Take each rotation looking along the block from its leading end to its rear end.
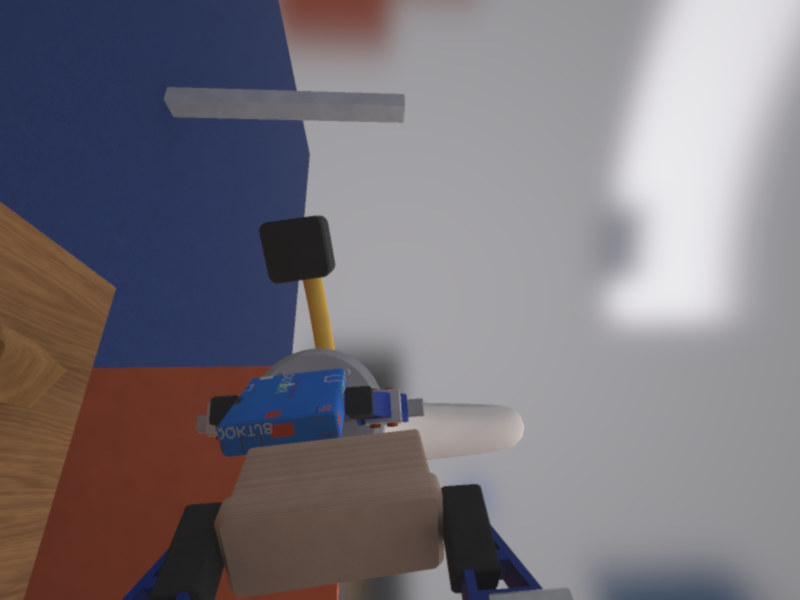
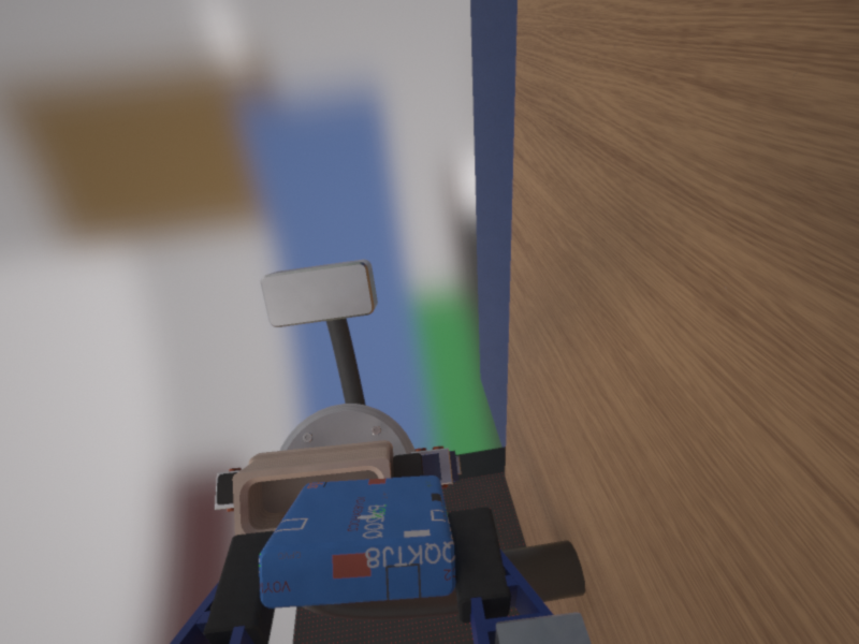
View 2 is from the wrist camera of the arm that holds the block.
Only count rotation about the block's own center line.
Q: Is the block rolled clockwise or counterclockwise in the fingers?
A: Counterclockwise
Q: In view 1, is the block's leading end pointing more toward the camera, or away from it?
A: Toward
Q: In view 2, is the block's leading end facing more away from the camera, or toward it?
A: Away
